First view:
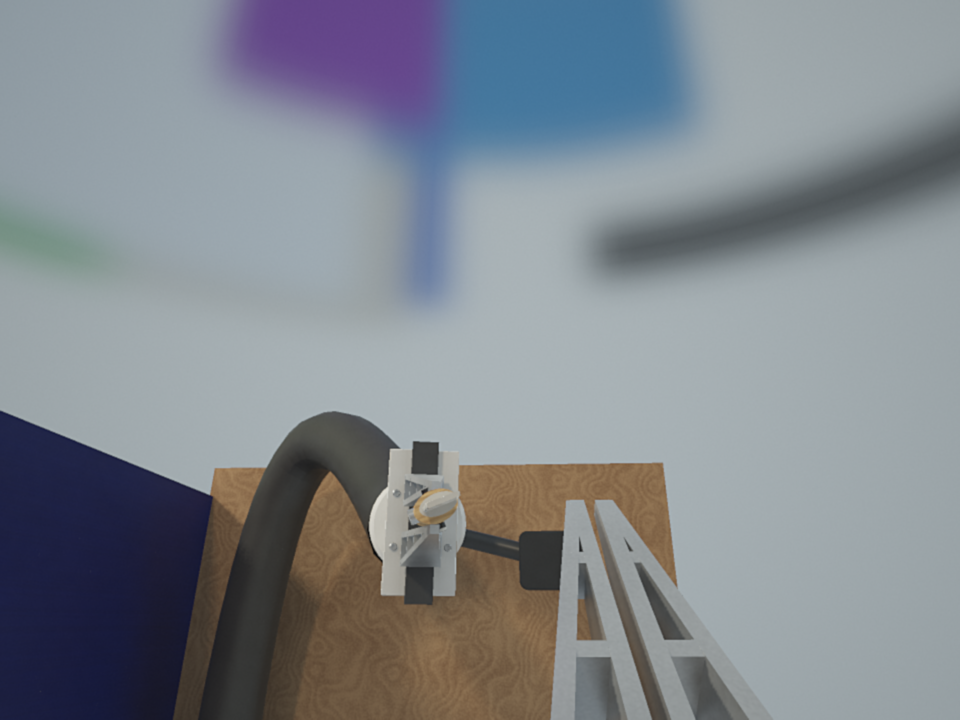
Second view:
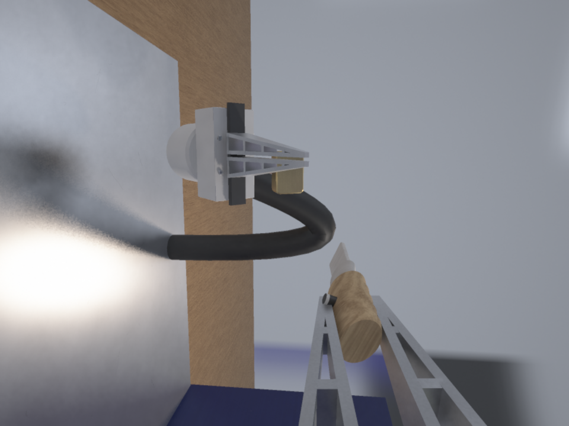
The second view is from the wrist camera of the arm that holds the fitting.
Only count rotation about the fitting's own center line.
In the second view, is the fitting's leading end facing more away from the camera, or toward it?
Away
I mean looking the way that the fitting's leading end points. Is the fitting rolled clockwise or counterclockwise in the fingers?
Clockwise
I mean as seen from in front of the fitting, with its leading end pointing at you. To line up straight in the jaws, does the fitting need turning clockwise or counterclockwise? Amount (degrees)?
Clockwise, 23°
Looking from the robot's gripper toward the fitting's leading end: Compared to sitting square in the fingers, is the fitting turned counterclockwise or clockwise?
Clockwise
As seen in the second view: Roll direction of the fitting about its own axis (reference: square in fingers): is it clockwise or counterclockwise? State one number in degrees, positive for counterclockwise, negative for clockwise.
-23
